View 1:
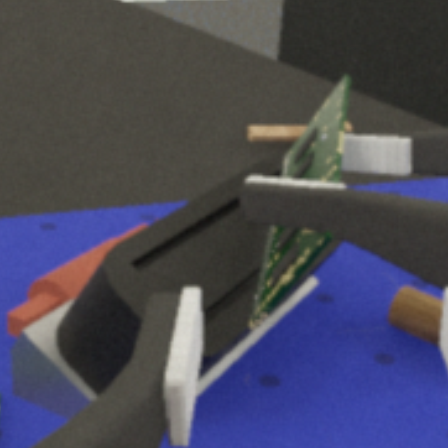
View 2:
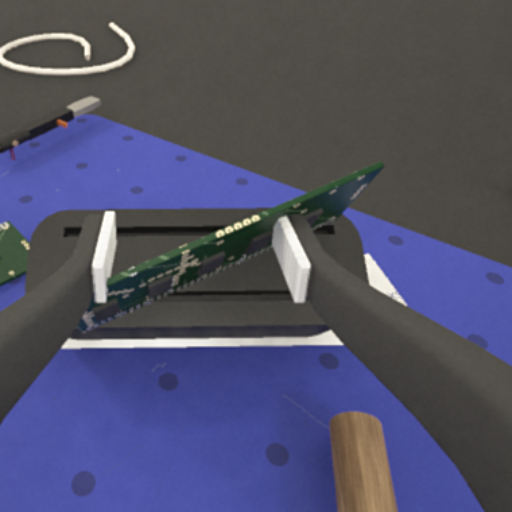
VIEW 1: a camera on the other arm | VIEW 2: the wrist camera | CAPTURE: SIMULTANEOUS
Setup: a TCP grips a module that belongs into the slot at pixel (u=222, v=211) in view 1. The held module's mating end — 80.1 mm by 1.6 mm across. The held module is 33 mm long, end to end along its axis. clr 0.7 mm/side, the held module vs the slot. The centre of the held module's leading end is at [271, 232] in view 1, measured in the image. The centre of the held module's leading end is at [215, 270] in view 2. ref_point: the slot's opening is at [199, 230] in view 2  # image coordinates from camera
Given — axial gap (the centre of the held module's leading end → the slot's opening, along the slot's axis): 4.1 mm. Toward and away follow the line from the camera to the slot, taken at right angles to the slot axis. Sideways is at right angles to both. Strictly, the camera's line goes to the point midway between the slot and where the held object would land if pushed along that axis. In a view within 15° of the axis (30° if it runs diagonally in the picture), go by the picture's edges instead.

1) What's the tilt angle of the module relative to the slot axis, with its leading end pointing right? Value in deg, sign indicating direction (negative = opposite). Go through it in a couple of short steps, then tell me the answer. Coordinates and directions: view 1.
Leading end at [271, 232]
30 mm back along its center line: [333, 153]
If it were straight, that would be at [336, 156]
The difference has a component of 3.9 px left
At about 3.98 px/mm, that's 3.9 / 3.98 = 1.0 mm
Its tail end leans asin(1.0 / 30) = 2° that way, so its leading end points right
Final answer: 2

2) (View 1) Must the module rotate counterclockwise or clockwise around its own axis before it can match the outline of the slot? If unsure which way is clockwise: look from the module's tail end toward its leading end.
clockwise

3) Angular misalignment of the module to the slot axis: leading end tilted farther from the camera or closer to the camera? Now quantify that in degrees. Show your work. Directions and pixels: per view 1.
If it were straight, the module would be seen about 56° from end-on
It's seen about 57° from end-on
Its tail end leans 57 - 56 = 1° farther from the camera, so its leading end points closer to the camera
Final answer: 1 degree closer

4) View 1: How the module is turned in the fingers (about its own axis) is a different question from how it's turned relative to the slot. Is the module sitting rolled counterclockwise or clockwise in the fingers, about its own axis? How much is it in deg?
25 degrees counterclockwise
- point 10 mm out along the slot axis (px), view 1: [241, 187]
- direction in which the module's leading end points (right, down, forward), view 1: [-0.52, 0.64, 0.57]
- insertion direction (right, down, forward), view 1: [-0.54, 0.61, 0.58]
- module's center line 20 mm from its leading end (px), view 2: [225, 247]
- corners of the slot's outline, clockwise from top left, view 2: [65, 227], [332, 224], [333, 234], [65, 236]
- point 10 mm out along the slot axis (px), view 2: [202, 219]
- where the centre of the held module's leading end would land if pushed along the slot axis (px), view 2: [214, 274]
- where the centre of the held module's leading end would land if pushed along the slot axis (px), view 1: [263, 241]

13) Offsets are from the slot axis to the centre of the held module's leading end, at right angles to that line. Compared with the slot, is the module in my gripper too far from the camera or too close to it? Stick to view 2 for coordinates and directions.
It's too close to the camera.

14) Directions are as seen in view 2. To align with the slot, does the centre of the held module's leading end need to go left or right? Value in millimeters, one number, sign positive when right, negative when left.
-7.8
